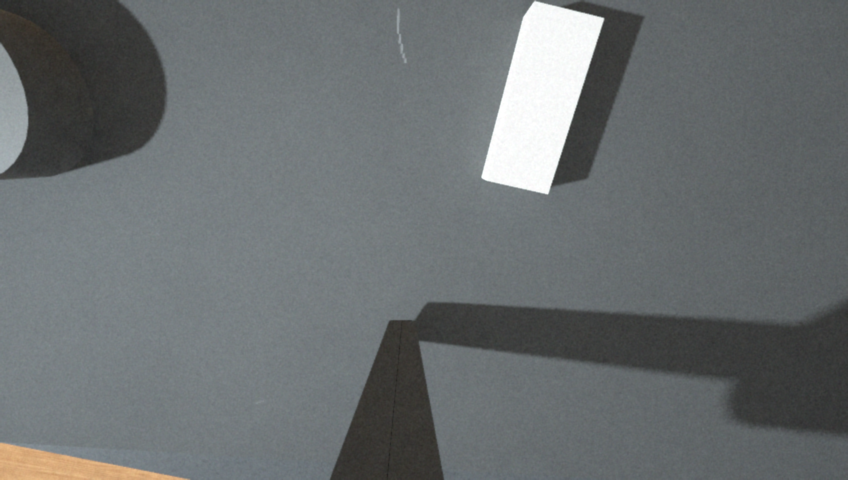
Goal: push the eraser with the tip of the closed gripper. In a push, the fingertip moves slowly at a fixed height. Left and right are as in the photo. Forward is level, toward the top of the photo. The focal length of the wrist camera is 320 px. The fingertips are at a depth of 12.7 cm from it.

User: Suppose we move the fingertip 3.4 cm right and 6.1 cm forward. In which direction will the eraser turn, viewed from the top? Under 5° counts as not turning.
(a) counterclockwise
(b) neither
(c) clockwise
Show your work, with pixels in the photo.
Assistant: The push goes from [403, 329] to [498, 172].
In the photo, it goes mostly up.
The center of mass is at [535, 107].
The push's line passes through the center of mass.
Pushing up, through the center of mass, slides it with almost no turn.
Answer: b

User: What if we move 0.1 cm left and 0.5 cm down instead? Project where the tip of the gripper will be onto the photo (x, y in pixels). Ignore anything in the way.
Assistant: [401, 323]
